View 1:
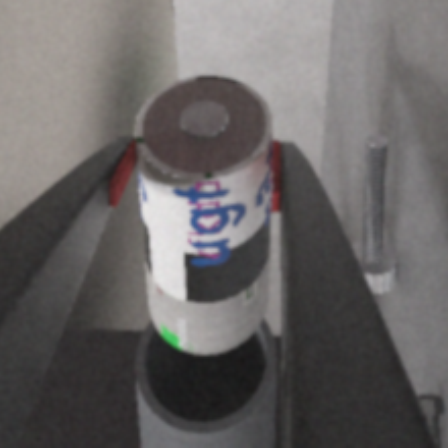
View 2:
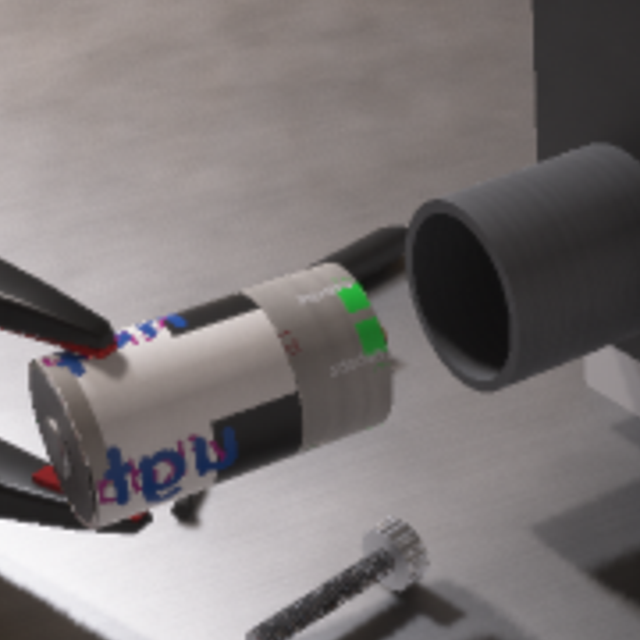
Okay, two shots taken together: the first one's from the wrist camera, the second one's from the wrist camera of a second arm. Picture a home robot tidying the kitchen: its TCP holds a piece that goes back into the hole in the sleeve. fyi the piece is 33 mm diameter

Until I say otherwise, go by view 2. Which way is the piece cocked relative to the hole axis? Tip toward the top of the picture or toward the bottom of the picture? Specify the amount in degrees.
1° down
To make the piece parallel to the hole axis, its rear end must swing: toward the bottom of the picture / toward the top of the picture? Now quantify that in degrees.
1° down
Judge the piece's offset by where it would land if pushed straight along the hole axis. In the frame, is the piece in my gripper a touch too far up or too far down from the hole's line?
down
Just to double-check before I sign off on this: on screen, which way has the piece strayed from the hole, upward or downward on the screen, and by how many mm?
Downward, 1.2 mm
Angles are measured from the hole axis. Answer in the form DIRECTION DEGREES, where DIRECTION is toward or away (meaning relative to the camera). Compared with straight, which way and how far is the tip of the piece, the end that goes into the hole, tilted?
toward 2
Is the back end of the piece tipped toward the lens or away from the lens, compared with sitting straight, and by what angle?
Away from the lens, 2°
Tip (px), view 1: (209, 291)
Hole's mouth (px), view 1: (206, 354)
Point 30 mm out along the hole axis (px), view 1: (204, 279)
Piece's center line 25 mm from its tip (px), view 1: (207, 227)
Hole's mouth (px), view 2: (459, 297)
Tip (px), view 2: (352, 344)
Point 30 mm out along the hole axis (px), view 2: (330, 346)
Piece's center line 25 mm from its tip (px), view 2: (237, 384)
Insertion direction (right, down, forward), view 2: [0.87, -0.36, 0.34]
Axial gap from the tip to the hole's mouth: 25.2 mm
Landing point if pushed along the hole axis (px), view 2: (460, 304)
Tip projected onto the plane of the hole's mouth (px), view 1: (210, 354)
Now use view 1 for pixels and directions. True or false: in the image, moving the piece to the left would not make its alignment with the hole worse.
True
